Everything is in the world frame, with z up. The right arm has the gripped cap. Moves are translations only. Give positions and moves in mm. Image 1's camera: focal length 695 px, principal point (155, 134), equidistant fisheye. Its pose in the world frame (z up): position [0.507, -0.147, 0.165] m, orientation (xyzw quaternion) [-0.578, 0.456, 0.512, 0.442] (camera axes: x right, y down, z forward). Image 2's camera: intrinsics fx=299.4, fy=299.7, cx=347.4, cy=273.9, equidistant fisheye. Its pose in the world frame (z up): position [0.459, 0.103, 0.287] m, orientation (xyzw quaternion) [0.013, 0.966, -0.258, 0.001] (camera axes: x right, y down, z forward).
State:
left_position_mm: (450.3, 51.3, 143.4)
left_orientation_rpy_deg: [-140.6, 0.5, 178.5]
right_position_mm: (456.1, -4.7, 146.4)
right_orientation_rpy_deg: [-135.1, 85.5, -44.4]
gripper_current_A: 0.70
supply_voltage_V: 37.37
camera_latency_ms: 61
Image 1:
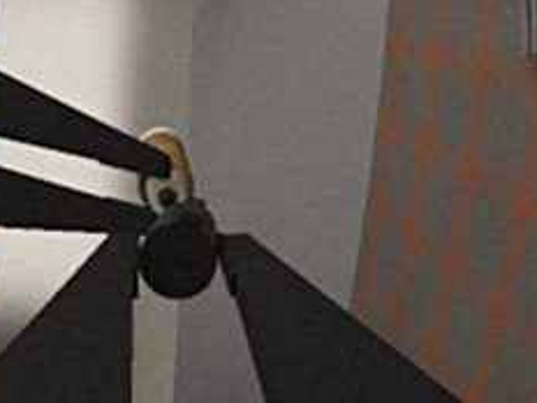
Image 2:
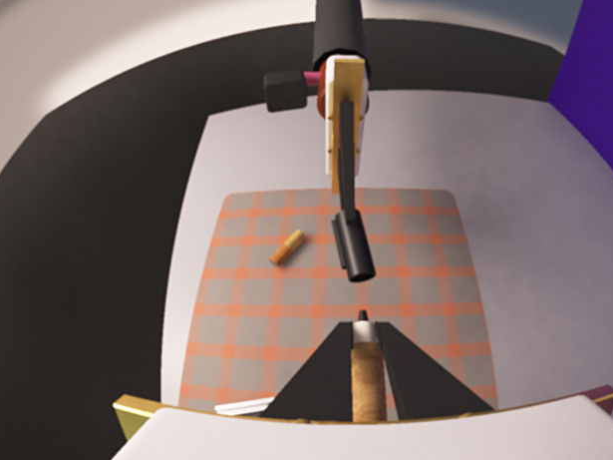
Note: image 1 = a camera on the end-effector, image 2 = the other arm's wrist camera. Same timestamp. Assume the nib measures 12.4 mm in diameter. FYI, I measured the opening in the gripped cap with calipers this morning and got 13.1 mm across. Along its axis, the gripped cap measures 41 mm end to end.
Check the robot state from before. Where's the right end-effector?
(456.1, -4.7, 146.4)
